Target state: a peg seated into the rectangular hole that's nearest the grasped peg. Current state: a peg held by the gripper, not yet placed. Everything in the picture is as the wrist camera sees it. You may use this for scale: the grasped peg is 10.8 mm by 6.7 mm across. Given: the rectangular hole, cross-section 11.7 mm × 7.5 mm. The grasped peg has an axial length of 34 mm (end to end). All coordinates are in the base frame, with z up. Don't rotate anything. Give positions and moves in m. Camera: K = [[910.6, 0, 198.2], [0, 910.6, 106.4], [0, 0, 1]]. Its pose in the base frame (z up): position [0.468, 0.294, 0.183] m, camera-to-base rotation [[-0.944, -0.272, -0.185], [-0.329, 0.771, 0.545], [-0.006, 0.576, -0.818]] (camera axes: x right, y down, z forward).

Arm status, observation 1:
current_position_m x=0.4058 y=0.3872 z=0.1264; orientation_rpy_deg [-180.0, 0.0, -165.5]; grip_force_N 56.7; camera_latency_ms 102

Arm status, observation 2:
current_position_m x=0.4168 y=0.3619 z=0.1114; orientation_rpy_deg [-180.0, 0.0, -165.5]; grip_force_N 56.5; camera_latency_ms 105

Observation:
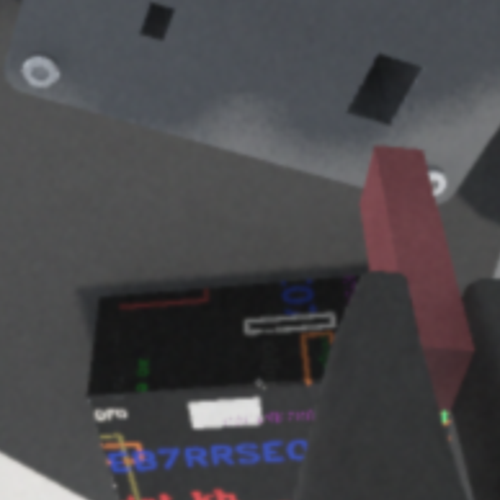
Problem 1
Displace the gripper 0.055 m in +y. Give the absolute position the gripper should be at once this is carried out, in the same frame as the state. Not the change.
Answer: x=0.4168 y=0.4169 z=0.1114
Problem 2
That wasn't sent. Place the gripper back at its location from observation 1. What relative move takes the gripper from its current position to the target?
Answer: x=-0.0110 y=0.0253 z=0.0150
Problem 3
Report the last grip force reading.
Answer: 56.5 N
